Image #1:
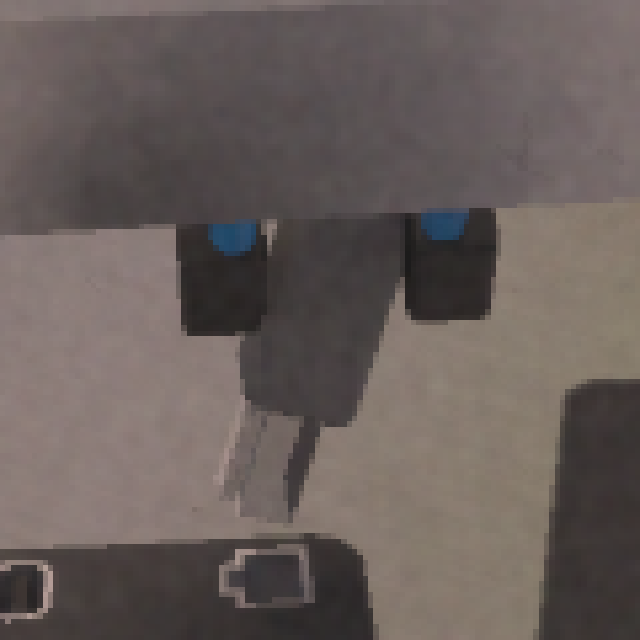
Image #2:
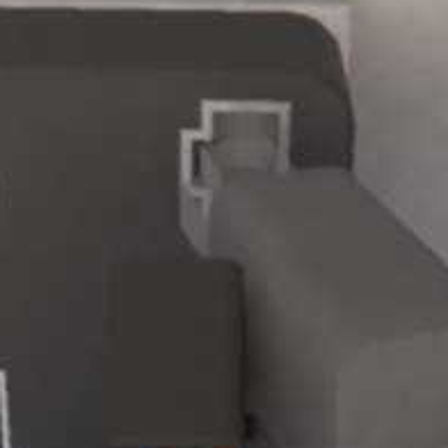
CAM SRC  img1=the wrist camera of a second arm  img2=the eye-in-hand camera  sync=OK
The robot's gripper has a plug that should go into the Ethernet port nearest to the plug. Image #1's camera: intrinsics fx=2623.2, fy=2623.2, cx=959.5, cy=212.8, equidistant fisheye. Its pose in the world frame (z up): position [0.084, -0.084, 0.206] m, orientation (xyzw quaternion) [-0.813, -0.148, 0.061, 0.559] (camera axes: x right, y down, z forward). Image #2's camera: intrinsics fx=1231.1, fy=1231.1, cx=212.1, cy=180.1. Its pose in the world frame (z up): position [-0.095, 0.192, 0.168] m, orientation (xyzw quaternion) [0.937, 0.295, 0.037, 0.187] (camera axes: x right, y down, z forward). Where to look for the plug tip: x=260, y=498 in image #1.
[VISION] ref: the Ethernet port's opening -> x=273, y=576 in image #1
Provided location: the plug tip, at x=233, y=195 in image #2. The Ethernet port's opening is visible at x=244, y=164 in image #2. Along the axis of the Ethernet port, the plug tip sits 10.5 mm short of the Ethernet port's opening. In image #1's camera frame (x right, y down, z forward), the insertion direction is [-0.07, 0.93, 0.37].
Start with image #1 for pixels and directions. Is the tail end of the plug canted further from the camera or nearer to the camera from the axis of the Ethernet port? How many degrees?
0°
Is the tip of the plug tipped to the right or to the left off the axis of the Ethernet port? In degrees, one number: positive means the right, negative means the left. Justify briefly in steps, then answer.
Tip at x=260, y=498
30 mm back along its center line: x=329, y=277
If it were straight, that would be at x=249, y=270
The difference has a component of 79.7 px to the right
At about 8.5 px/mm, that's 79.7 / 8.5 = 9.4 mm
Its tail end leans asin(9.4 / 30) = 18° that way, so its tip points to the left
Answer: -18
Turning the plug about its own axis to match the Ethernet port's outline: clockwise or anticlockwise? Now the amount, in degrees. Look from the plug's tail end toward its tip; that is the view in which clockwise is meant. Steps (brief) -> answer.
Across its tip, its midline runs from x=226, y=490 to x=295, y=506
Matched to the Ethernet port, that would run from x=225, y=490 to x=295, y=506
So it's rolled about 2° anticlockwise
Answer: 2° clockwise
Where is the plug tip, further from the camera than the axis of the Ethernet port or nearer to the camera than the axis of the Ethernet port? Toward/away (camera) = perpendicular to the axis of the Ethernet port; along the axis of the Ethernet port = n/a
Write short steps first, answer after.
Image #1: tip at x=260, y=498, Ethernet port at x=273, y=576
Image #2: tip at x=233, y=195, Ethernet port at x=244, y=164
Let g be the gap along the axis, d the offset away from image #1's camera, and s the offset to the right in image #1
s ≈ -0.9 mm
In image #1 it looks 9.5 mm out along the axis: 0.87 g + 0.49 d = 9.5
In image #2 it looks 3.1 mm out along the axis: 0.36 g - 0.93 d - 0.01 s = 3.1
Solving: g = 10.5 mm, d = 0.7 mm
Answer: Further
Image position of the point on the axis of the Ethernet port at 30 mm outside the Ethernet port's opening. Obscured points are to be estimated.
x=261, y=354
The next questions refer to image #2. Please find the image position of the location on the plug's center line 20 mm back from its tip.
x=302, y=283
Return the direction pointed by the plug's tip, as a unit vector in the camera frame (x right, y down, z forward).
[-0.27, -0.36, 0.89]
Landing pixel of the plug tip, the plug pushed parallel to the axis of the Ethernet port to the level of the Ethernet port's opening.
x=236, y=157
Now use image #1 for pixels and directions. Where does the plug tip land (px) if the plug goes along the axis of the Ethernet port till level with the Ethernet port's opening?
x=265, y=574
